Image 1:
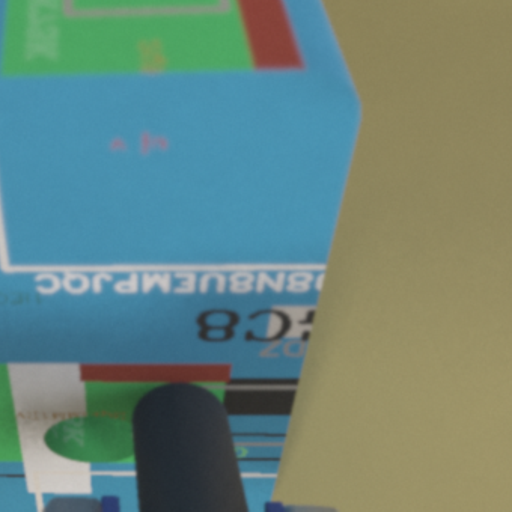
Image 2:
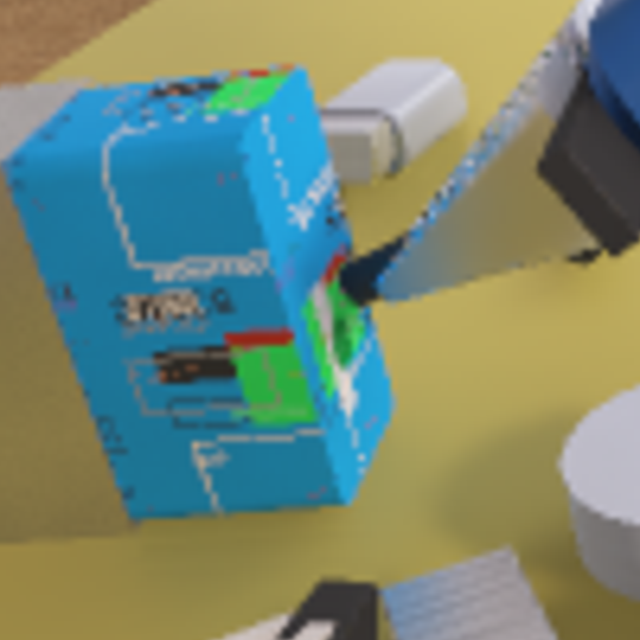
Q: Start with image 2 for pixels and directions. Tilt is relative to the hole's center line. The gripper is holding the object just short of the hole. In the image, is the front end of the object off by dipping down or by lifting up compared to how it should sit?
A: down
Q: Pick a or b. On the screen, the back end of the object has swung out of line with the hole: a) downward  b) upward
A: b
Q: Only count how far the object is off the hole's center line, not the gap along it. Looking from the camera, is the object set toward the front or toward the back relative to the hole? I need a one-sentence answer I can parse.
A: It is set toward the back.
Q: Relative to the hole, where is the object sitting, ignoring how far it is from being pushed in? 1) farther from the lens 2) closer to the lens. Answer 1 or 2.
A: 1
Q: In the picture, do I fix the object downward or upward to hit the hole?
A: Fix it downward in the picture.
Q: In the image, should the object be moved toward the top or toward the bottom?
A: Bottom
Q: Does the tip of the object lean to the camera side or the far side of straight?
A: It leans to the far side, by 10°.
